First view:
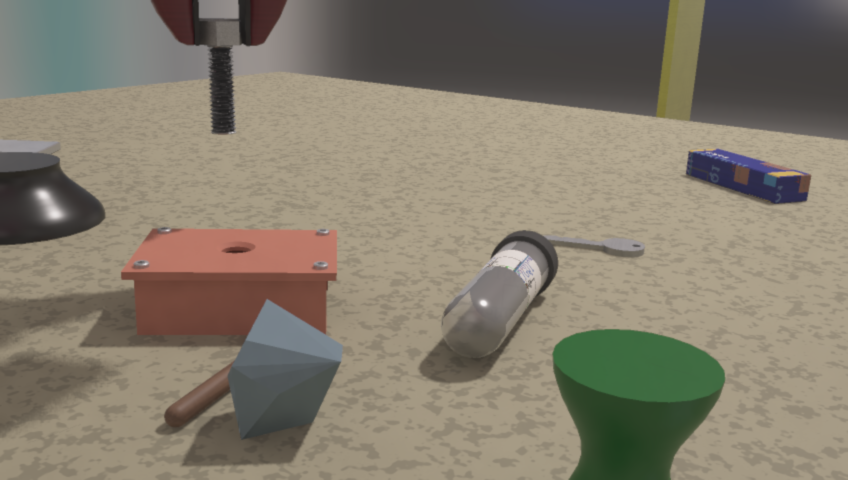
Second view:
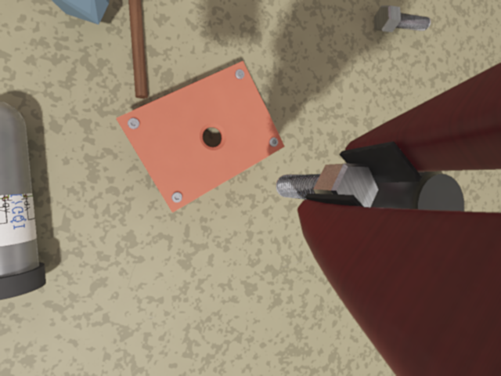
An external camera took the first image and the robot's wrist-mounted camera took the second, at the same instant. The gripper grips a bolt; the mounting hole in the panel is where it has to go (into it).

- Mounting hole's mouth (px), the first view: [236, 247]
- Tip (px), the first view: [223, 133]
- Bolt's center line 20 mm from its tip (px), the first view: [221, 81]
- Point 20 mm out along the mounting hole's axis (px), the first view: [234, 194]
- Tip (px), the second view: [285, 185]
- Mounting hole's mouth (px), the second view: [213, 136]
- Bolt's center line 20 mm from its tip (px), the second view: [312, 187]
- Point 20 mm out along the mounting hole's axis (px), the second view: [223, 130]
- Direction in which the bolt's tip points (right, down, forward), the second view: [-0.39, -0.04, 0.92]
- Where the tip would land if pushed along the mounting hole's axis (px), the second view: [254, 185]
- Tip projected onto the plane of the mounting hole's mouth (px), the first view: [226, 222]

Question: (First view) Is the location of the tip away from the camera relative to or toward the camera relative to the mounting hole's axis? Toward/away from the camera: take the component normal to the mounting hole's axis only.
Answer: Away

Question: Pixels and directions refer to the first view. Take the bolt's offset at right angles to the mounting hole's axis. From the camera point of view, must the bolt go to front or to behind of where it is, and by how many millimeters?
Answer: To front, 33.9 mm

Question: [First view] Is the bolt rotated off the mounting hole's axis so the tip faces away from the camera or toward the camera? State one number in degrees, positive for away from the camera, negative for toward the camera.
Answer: -2

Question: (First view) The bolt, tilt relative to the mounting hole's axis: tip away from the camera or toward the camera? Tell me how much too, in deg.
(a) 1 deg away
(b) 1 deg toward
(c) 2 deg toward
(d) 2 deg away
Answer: c

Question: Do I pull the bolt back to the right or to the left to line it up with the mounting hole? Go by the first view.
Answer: right

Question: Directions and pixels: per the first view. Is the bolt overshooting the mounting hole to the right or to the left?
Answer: left

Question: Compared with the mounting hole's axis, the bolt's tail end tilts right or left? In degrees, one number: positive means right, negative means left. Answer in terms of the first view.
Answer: -1

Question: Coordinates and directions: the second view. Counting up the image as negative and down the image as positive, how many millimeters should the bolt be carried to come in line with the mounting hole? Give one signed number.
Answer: -29.9 mm
